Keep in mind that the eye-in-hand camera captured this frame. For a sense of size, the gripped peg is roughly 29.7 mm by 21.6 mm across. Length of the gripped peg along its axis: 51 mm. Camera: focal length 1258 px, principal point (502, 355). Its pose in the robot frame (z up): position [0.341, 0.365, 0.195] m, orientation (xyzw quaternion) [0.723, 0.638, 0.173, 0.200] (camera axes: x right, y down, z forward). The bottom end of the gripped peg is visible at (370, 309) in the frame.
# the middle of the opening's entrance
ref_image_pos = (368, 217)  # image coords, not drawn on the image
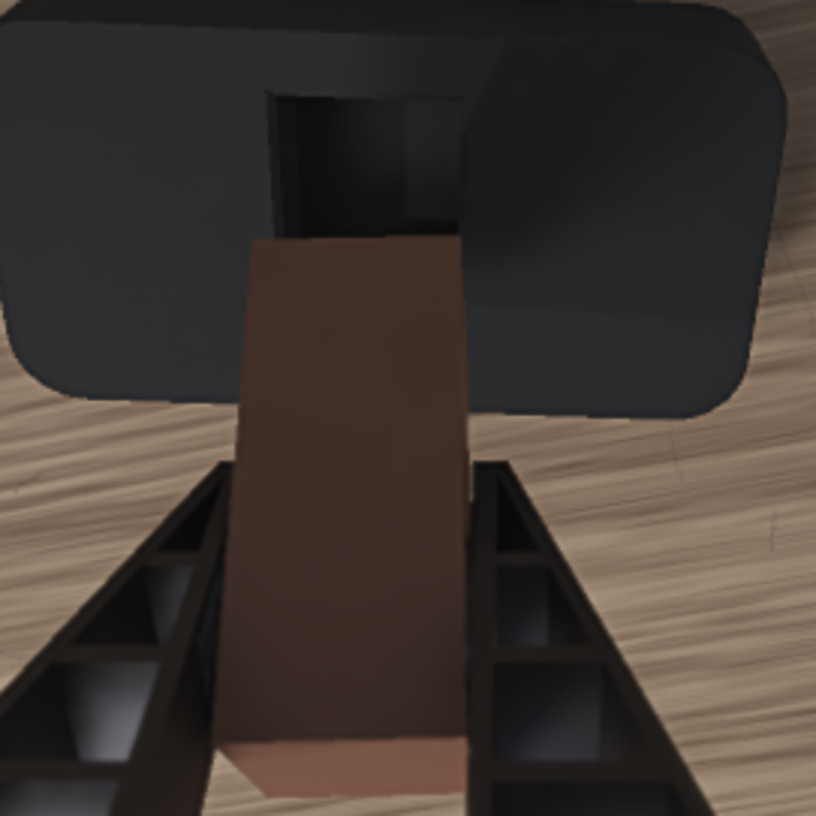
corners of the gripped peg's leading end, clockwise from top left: (252, 239), (461, 235), (467, 367), (294, 370)
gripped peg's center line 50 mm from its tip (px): (357, 765)
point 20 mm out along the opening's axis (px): (351, 293)
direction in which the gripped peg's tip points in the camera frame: [-0.02, -0.88, 0.47]
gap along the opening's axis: 17.1 mm
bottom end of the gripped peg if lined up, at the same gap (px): (354, 281)
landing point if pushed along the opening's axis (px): (382, 244)

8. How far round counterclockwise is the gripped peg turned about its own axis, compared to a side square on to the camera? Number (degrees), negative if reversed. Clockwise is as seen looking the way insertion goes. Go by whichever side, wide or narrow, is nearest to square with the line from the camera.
6.1

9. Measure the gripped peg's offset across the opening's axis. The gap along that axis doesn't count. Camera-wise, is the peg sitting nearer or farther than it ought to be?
farther

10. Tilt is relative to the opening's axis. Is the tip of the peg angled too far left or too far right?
Too far left

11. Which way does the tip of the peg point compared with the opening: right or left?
Left

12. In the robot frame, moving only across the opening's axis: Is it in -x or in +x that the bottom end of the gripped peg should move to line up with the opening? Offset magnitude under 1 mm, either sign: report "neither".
-x

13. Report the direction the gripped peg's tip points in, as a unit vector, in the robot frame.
[-0.52, 0.04, -0.85]

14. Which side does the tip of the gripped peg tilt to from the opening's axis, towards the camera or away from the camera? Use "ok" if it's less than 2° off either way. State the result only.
towards

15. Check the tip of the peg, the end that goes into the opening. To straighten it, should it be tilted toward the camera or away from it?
Away from it

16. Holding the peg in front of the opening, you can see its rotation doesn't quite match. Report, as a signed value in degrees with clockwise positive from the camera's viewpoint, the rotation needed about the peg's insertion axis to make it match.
+2.6 degrees

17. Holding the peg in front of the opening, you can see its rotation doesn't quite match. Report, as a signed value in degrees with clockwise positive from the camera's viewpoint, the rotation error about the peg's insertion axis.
-2.6 degrees

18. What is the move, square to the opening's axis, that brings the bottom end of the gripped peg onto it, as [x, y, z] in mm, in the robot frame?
[-3.8, -1.1, 0.0]
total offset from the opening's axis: 3.9 mm
